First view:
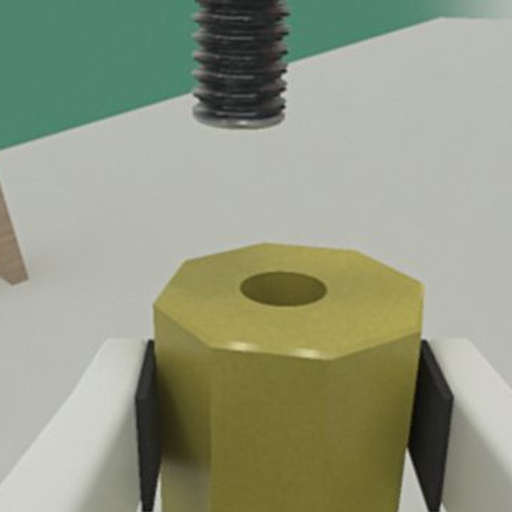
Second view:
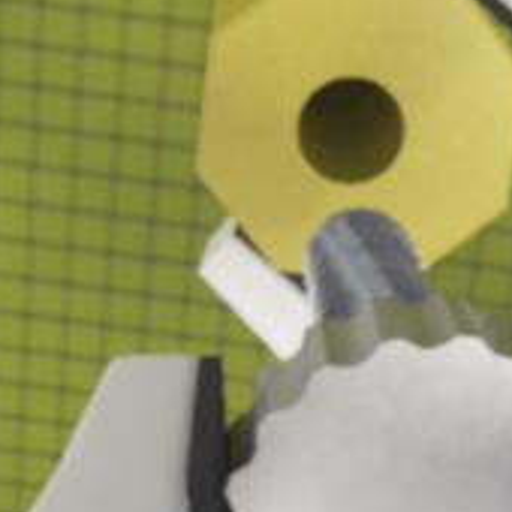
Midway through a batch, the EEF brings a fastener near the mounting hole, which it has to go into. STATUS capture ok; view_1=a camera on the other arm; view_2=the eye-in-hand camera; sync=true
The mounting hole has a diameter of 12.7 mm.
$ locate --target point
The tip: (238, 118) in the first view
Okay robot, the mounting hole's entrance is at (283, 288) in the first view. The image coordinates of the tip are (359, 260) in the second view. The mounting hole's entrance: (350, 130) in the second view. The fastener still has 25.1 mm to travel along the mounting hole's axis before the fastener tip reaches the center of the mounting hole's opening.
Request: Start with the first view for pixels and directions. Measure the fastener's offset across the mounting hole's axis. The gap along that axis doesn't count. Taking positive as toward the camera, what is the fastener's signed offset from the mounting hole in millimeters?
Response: +5.6 mm

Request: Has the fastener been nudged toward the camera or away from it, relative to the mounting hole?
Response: Toward it

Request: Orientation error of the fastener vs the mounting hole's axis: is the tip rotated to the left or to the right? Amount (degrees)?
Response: left, 1°

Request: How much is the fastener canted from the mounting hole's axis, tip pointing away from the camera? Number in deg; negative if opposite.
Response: 0

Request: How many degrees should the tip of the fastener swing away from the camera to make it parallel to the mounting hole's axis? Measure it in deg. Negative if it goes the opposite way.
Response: 0
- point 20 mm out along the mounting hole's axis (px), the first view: (288, 149)
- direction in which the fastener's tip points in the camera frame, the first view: [-0.03, 0.86, 0.50]
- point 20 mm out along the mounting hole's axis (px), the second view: (360, 168)
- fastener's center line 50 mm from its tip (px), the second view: (402, 420)
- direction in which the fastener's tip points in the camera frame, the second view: [-0.04, -0.35, 0.94]
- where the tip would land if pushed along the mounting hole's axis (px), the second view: (347, 203)
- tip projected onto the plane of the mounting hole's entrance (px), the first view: (236, 303)
